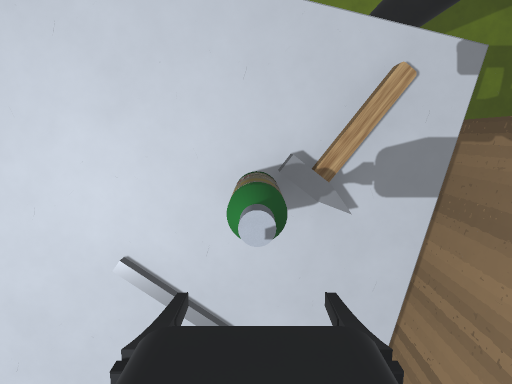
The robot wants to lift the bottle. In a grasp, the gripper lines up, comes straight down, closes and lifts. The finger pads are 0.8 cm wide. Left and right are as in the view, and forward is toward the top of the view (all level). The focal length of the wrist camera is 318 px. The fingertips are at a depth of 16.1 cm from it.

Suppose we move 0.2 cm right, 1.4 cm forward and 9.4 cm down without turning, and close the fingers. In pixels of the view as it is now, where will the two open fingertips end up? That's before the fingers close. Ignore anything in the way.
(215, 222) and (303, 222)

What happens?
It's held firmly, and lifts cleanly.
